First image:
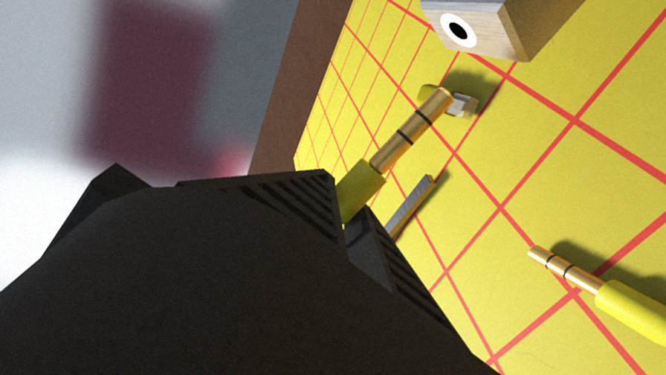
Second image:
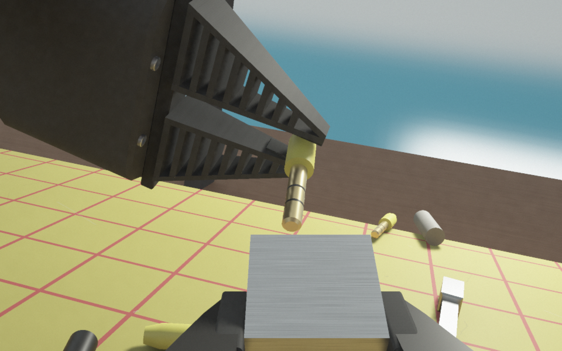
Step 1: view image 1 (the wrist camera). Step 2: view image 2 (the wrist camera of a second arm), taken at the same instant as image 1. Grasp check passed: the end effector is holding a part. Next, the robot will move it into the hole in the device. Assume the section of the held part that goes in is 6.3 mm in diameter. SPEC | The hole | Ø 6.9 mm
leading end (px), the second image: (291, 226)
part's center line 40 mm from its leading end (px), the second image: (301, 153)
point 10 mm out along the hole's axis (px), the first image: (434, 58)
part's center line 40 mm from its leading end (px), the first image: (351, 193)
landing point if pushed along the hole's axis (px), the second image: (292, 266)
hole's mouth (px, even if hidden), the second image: (320, 252)
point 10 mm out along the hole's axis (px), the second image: (318, 227)
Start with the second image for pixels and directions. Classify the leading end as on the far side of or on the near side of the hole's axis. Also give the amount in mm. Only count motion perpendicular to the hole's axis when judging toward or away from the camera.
far side, 5.3 mm
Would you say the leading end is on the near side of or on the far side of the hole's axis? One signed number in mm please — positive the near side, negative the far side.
-5.3
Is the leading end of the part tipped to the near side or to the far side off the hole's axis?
near side
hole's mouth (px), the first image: (458, 30)
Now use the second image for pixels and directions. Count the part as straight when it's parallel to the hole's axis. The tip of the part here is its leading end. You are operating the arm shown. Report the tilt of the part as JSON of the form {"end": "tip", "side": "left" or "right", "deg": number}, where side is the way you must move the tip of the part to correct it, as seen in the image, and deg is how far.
{"end": "tip", "side": "right", "deg": 6.0}
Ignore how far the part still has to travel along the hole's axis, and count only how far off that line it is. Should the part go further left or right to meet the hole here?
right
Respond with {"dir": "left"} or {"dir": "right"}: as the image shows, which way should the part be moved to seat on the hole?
{"dir": "right"}
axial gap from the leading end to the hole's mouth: 16.0 mm
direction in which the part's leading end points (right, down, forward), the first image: [0.67, -0.72, -0.20]
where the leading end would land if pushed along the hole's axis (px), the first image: (486, 48)
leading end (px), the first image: (447, 92)
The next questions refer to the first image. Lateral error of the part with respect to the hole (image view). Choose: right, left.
Right
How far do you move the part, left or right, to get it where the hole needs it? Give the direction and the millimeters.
9.3 mm left
